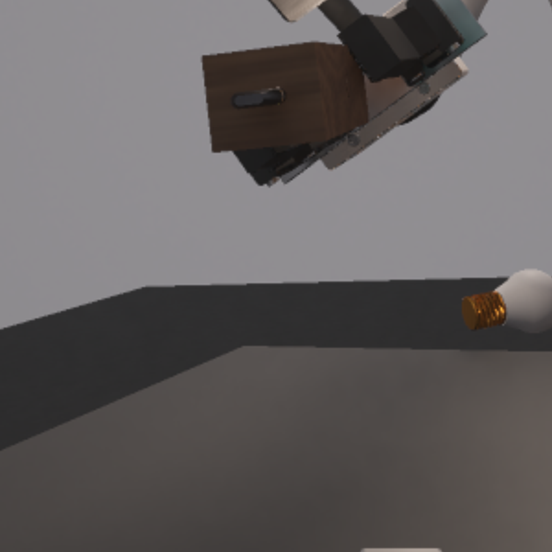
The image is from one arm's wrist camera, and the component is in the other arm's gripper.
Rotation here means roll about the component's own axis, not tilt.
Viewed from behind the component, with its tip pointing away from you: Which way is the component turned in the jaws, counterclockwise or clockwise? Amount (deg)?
counterclockwise, 30 degrees
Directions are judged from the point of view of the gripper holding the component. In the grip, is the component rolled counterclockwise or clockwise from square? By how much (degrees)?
counterclockwise, 30 degrees
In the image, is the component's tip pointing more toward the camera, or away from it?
toward
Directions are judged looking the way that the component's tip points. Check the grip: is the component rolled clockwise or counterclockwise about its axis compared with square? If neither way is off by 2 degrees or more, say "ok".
counterclockwise
